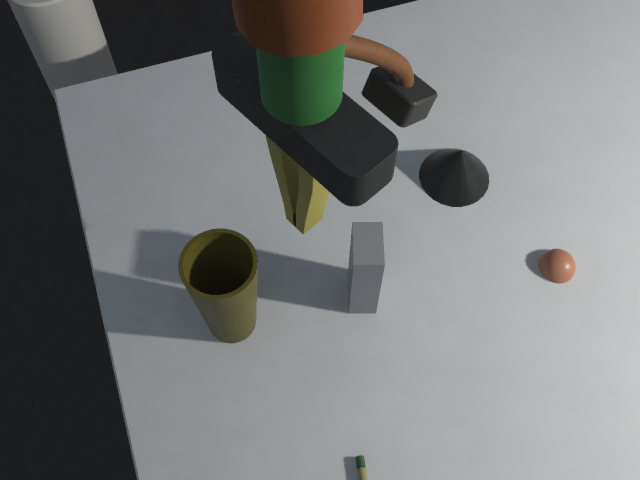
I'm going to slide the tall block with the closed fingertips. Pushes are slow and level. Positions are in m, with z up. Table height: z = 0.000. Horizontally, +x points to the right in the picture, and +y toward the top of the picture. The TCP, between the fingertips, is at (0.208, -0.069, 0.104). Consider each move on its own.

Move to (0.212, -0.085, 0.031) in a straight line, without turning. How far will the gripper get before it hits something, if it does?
All the way

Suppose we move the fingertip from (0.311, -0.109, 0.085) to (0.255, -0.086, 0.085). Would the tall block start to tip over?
Yes

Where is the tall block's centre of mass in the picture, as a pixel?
(364, 270)
